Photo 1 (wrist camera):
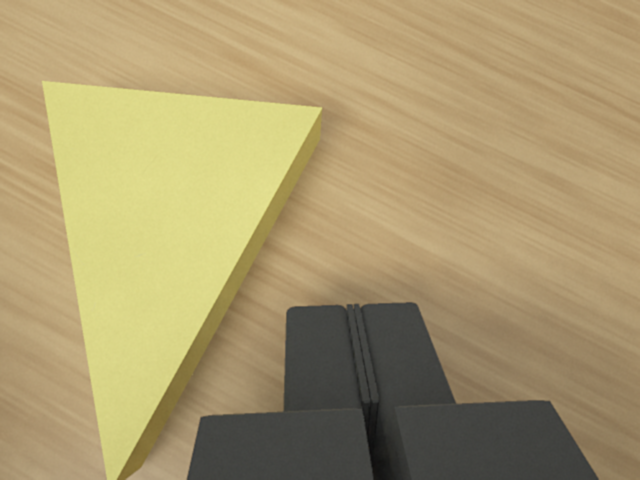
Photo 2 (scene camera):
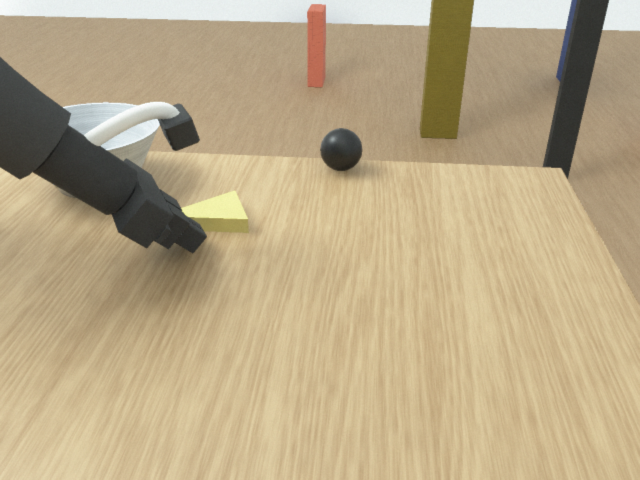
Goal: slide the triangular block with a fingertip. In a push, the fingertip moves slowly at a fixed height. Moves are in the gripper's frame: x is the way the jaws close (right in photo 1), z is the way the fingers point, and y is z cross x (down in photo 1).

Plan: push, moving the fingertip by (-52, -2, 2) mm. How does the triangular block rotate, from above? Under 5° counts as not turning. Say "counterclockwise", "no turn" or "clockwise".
clockwise
